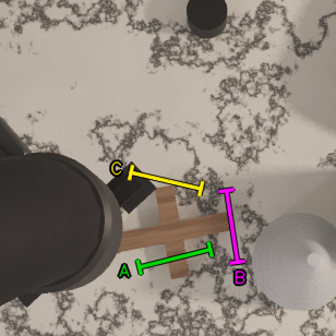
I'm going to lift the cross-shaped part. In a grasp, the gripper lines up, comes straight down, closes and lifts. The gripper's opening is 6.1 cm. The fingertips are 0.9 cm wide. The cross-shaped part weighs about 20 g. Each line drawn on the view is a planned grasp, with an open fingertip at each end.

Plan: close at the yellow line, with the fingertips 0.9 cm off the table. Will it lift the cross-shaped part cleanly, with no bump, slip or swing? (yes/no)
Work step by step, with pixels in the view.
Open fingertips: (131, 172) and (200, 188)
Way in: clear.
The fingers overlap it by 0.4 cm from their tips.
They meet a corner or a slope.
That's too steep for friction to hold.
Answer: no
